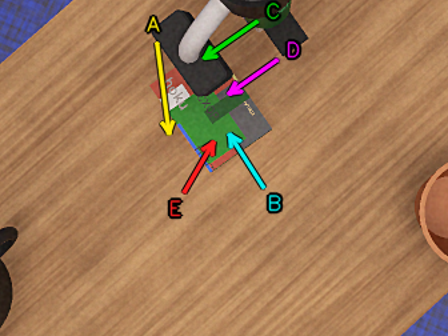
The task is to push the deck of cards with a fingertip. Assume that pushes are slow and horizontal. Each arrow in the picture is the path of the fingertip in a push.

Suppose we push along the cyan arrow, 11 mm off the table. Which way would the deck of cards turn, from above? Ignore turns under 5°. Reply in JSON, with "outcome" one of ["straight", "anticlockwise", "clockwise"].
{"outcome": "straight"}
